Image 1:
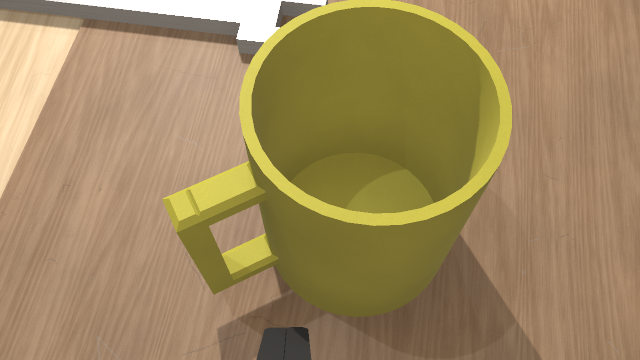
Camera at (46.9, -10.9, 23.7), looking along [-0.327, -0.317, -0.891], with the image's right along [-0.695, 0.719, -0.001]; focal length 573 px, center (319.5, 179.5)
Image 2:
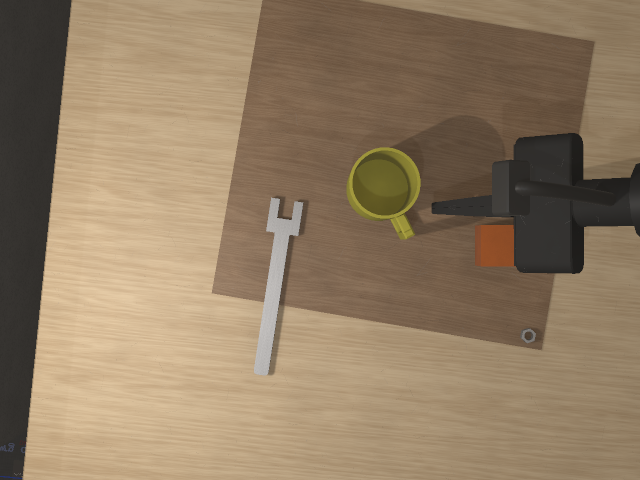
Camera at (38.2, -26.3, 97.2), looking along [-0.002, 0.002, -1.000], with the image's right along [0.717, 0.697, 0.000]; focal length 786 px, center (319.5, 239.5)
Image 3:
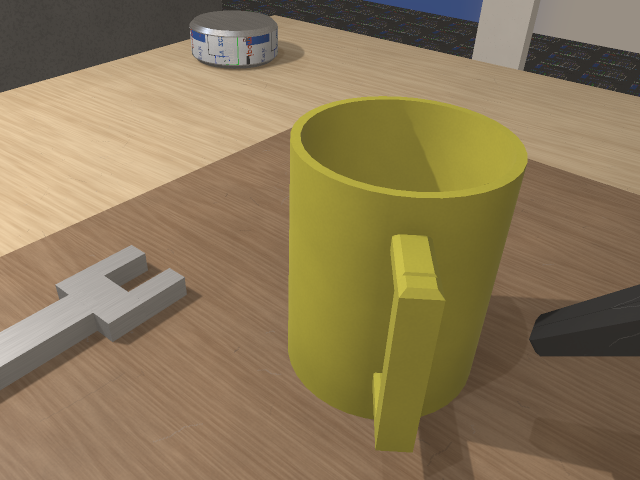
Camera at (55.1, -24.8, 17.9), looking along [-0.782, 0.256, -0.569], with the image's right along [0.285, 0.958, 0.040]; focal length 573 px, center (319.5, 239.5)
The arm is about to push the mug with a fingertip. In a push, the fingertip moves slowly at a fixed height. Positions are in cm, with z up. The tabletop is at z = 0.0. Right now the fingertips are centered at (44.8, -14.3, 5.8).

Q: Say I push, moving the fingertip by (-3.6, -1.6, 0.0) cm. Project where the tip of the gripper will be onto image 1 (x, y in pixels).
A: (329, 222)

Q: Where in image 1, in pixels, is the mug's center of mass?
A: (348, 191)

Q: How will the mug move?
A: It slides along with almost no turn.
